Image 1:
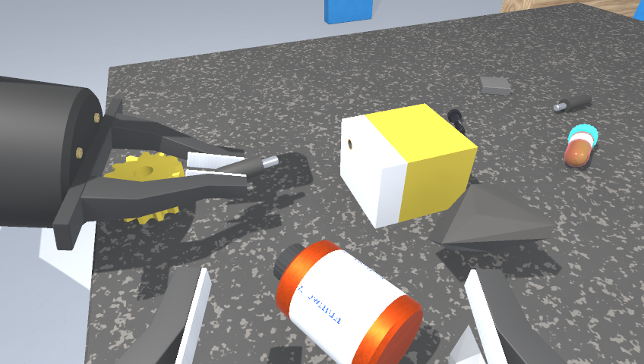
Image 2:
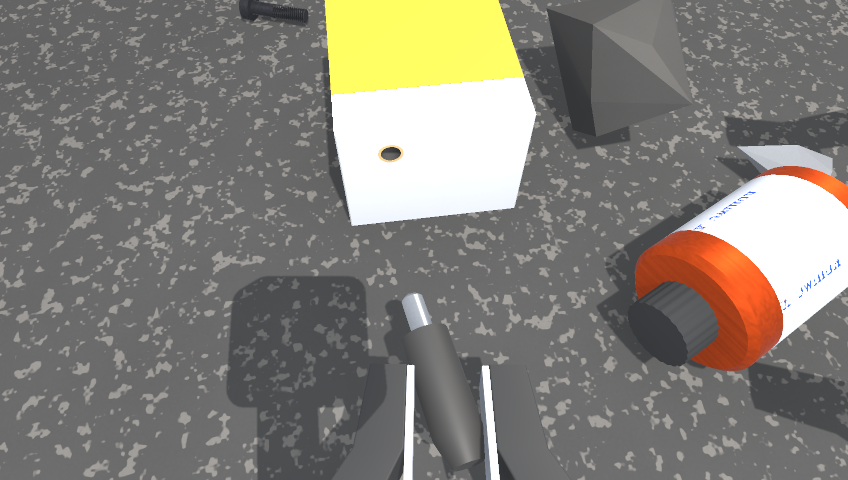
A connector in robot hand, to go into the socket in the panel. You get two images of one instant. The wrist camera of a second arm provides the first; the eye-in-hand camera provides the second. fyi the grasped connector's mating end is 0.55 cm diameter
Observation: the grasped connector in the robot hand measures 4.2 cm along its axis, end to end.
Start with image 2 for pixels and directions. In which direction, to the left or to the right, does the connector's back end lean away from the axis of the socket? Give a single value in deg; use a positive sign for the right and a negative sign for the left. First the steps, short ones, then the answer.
Tip at [411, 296]
30 mm back along its center line: [450, 410]
If it were straight, that would be at [427, 415]
The difference has a component of 23.1 px to the right
At about 4.42 px/mm, that's 23.1 / 4.42 = 5.2 mm
Its back end leans asin(5.2 / 30) = 10° that way, so its tip points to the left
=> +10
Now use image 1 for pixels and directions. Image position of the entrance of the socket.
[350, 144]
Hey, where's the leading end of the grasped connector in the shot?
[277, 159]
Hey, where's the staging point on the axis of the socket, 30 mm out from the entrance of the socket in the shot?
[305, 153]
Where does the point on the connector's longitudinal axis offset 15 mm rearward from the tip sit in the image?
[254, 166]
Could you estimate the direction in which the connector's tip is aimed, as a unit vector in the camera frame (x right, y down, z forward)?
[0.87, -0.32, 0.38]
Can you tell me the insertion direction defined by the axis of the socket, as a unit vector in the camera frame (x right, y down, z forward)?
[0.94, -0.21, 0.26]
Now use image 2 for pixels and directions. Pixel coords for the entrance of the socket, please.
[390, 153]
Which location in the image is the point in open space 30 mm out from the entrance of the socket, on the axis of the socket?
[402, 237]
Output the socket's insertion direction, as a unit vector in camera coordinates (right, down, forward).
[-0.13, -0.84, 0.53]
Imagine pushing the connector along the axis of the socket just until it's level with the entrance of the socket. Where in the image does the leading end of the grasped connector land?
[391, 153]
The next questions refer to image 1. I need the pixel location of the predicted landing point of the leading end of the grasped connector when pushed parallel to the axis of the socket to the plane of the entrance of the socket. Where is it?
[350, 144]
